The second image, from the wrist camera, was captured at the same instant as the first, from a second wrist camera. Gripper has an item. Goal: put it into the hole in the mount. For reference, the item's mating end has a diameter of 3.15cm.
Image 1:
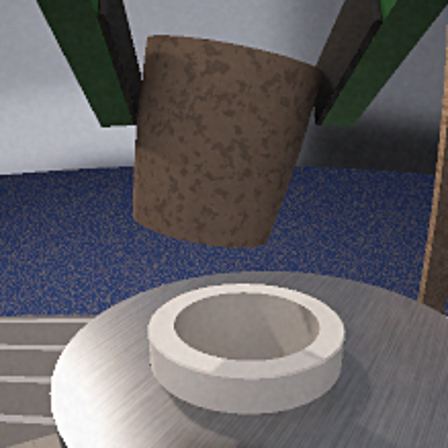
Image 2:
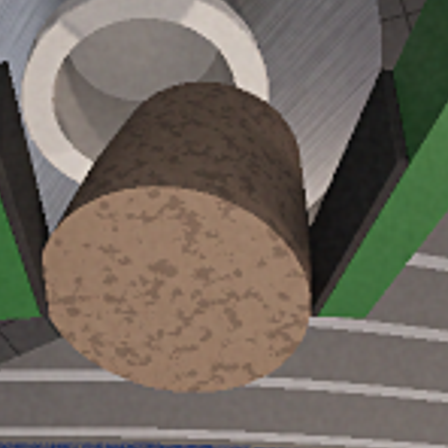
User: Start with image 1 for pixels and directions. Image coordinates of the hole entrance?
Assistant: (247, 322)

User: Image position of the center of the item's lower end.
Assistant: (201, 224)

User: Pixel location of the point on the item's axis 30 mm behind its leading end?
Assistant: (230, 75)

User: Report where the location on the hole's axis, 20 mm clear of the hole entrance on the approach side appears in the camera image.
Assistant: (248, 233)

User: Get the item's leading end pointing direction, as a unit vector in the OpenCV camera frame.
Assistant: [-0.19, 0.88, 0.44]

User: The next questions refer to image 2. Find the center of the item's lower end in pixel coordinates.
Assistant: (209, 159)

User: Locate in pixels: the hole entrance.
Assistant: (144, 99)

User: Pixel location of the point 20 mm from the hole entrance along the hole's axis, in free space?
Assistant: (146, 150)

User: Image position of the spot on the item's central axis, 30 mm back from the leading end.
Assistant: (178, 278)

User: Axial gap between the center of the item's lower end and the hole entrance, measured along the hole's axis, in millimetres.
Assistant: 21.9 mm

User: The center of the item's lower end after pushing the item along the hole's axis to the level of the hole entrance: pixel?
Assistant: (200, 102)

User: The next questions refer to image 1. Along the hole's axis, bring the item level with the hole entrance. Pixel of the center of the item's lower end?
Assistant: (202, 321)

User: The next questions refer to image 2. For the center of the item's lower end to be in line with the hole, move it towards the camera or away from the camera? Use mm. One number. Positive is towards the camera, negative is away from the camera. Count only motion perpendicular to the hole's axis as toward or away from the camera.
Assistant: 1.6

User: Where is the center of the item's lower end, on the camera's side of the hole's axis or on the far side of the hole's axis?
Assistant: far side

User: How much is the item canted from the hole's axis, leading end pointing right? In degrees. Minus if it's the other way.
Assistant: 11.7

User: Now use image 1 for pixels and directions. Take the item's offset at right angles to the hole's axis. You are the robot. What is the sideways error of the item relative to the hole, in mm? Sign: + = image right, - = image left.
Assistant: -9.6 mm

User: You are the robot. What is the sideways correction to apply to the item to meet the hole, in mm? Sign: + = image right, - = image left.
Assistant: +9.6 mm
